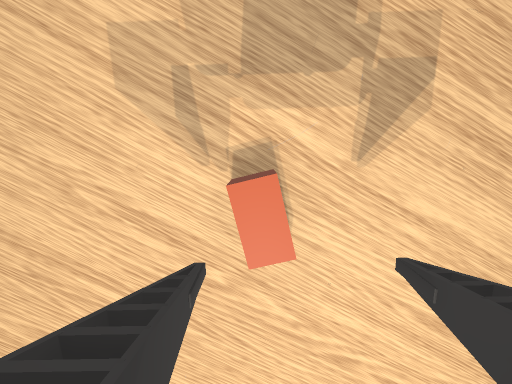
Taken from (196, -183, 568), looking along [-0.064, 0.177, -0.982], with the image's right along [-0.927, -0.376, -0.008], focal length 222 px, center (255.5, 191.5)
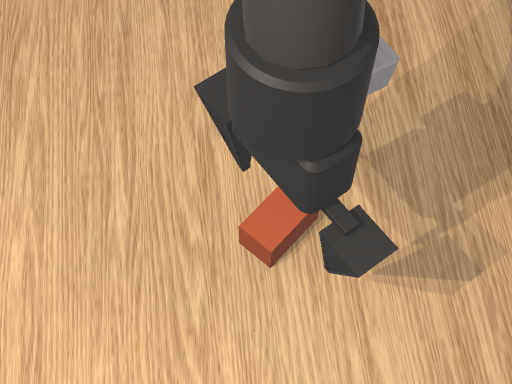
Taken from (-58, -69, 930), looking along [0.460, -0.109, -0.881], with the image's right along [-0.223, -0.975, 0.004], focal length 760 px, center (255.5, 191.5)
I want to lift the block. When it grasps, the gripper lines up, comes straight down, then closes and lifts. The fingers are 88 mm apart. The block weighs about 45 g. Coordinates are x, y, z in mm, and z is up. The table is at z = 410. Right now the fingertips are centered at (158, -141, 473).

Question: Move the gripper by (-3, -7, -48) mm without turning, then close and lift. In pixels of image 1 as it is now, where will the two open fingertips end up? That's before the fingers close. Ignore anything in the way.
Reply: (229, 223) and (360, 220)

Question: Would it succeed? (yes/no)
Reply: yes

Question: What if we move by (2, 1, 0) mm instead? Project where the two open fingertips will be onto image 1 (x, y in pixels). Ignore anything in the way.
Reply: (201, 269) and (390, 264)

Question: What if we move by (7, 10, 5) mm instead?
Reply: (180, 286) and (376, 281)
